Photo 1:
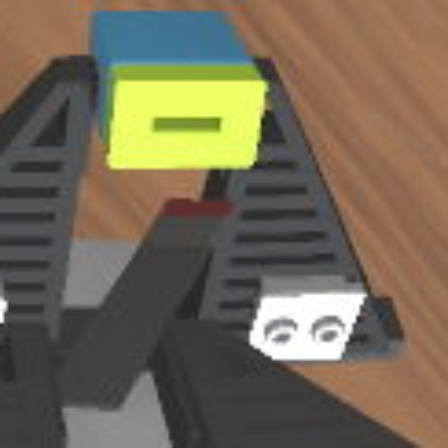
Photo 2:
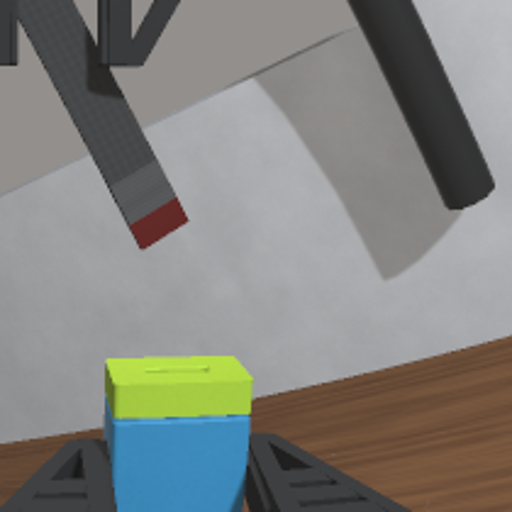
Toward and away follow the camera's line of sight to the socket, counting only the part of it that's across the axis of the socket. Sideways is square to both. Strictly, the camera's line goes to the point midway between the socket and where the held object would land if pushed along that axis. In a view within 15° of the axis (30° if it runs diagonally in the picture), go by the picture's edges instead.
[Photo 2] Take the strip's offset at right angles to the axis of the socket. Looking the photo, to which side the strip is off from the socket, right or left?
Left

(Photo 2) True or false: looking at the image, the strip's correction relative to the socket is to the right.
True

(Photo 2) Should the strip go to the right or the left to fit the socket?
It should go to the right.

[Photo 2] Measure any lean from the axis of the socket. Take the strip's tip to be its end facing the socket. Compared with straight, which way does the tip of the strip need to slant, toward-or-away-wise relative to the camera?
Toward the camera

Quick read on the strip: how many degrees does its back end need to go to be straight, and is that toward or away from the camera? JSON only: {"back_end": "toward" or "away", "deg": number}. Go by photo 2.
{"back_end": "away", "deg": 7.1}

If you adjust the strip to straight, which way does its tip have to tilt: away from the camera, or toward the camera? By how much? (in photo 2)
Toward the camera, 7.1 degrees

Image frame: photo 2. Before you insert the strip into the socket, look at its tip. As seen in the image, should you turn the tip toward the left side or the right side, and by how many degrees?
The left side, 27.5 degrees

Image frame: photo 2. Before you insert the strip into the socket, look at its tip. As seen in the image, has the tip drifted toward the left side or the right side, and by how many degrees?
The right side, 27.5 degrees

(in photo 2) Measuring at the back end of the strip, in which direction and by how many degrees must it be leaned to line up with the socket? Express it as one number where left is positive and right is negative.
-27.5°
